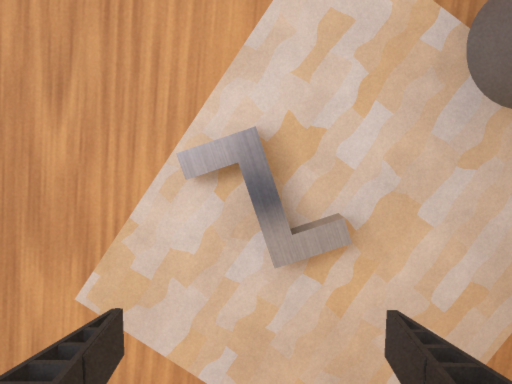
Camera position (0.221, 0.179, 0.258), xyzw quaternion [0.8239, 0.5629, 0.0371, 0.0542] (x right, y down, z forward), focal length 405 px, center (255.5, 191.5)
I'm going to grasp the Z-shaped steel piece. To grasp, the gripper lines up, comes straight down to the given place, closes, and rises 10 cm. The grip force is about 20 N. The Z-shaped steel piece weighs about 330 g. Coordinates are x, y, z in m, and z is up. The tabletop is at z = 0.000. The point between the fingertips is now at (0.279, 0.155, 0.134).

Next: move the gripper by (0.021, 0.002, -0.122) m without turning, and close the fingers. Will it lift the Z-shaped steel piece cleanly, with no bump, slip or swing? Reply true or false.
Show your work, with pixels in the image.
Open fingertips: (202, 268) and (337, 269)
Their height above the table: 0.012 m
Way in: clear.
The fingers overlap it by 0.005 m from their tips.
They only catch its edge, so the first finger pushes it aside.
Answer: false

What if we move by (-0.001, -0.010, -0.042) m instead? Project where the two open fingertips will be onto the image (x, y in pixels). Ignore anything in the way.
(133, 290) and (331, 291)

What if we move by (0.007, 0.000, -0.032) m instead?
(155, 308) and (365, 310)

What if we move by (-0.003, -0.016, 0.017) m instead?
(48, 368) and (346, 370)
